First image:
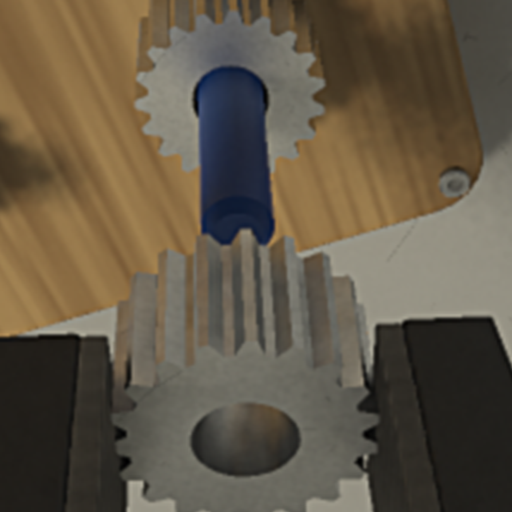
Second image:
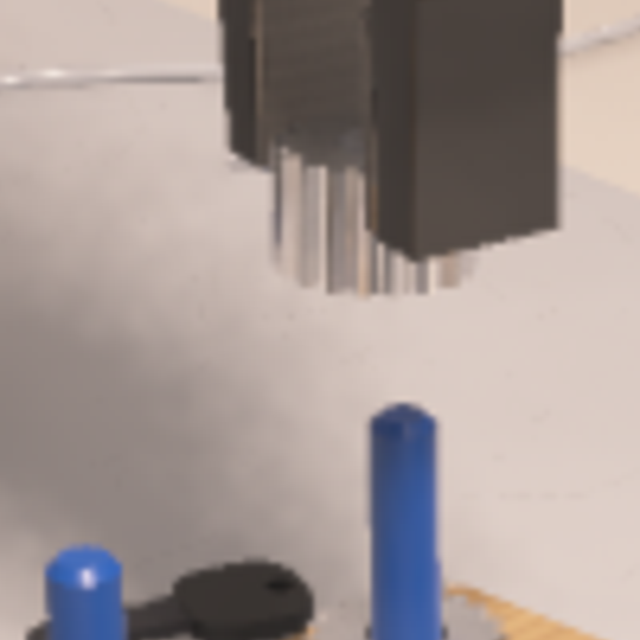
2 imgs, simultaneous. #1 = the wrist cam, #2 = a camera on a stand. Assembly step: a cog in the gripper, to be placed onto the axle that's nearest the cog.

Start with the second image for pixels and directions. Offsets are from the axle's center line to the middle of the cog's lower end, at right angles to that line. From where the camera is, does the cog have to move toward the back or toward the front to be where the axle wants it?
back
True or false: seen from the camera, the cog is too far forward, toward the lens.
True
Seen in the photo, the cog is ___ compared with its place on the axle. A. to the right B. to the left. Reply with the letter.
B
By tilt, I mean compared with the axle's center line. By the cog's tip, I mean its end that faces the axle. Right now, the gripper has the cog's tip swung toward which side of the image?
Left
